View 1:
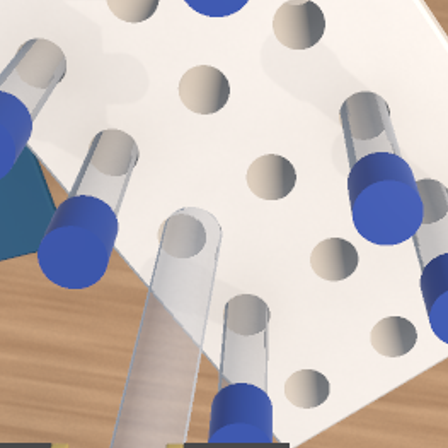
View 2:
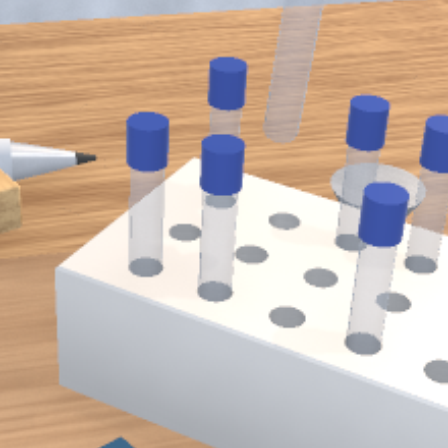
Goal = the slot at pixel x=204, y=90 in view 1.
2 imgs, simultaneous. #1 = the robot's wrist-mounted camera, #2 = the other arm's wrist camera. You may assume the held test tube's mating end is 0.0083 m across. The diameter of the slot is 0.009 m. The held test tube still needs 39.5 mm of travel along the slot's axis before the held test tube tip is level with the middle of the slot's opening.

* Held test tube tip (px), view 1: (193, 227)
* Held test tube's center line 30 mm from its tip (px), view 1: (159, 388)
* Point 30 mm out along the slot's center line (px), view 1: (191, 152)
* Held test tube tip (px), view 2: (280, 132)
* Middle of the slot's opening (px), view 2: (251, 254)
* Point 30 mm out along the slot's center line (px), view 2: (259, 153)
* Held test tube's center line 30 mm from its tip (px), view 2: (298, 30)
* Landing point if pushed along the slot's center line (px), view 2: (267, 269)
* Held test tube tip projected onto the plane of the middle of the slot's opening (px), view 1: (209, 132)
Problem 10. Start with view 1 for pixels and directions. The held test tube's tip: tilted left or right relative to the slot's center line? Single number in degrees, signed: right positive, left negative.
1
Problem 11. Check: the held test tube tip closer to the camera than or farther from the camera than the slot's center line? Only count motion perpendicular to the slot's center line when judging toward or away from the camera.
Farther
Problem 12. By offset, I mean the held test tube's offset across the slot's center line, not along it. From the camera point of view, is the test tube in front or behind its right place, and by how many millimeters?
Behind, 7.5 mm
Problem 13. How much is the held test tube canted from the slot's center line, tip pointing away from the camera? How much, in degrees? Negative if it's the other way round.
-15
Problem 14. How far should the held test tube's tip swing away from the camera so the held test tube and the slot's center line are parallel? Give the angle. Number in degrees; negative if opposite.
15
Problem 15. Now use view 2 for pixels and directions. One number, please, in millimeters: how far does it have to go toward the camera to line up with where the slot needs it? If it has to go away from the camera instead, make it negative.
-6.3 mm
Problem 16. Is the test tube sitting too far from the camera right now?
No
